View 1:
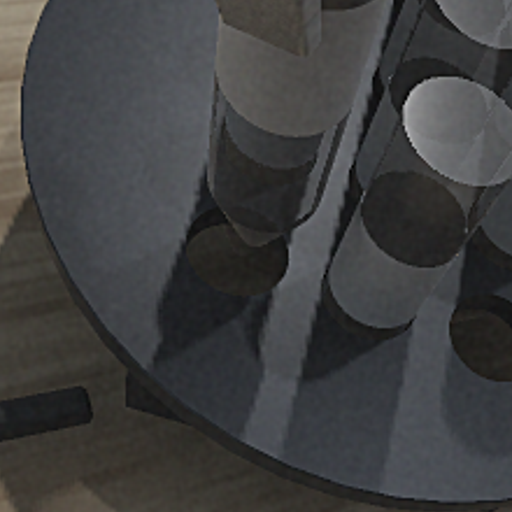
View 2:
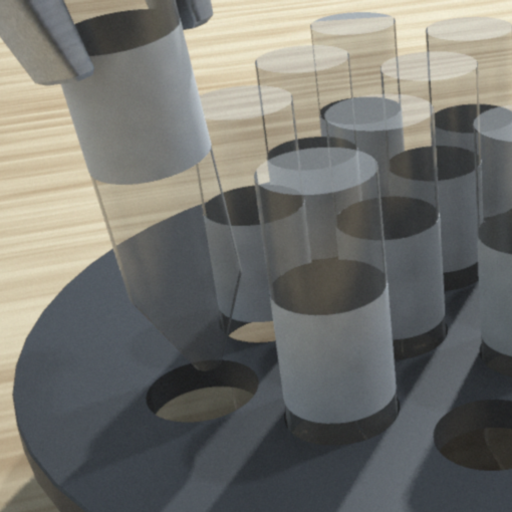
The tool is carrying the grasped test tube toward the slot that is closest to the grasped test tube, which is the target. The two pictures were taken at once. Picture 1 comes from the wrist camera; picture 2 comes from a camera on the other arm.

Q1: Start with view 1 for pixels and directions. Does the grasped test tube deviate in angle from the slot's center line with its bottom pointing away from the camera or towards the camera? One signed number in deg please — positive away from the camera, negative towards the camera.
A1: 6

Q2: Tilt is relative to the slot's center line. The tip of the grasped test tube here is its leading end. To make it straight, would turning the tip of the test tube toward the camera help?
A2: Yes

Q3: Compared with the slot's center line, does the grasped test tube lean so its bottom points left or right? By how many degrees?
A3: 2 degrees right

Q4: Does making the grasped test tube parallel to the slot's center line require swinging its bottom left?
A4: yes

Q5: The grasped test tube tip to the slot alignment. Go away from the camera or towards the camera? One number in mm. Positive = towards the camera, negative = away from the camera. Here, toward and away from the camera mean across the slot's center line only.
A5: 0

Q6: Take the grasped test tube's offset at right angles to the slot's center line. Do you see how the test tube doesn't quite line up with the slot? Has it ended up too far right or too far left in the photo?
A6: It's ended up too far right.

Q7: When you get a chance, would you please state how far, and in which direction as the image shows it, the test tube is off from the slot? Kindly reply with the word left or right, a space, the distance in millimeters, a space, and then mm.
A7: right 2 mm
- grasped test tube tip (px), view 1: (254, 235)
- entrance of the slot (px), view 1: (238, 250)
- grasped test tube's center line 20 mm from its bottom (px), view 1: (268, 166)
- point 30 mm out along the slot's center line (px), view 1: (267, 134)
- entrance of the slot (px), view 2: (202, 389)
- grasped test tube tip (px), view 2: (208, 362)
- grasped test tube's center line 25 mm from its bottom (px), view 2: (173, 238)
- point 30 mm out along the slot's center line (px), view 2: (175, 235)
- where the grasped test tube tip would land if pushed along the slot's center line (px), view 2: (213, 391)
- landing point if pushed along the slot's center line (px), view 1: (249, 254)

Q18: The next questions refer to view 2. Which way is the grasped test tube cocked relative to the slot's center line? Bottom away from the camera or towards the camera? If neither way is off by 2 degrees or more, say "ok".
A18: away

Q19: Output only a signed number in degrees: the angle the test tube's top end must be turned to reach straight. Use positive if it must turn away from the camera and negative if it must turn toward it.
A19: 3

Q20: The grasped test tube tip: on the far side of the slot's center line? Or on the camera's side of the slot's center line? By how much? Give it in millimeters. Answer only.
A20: 1 mm to the camera's side
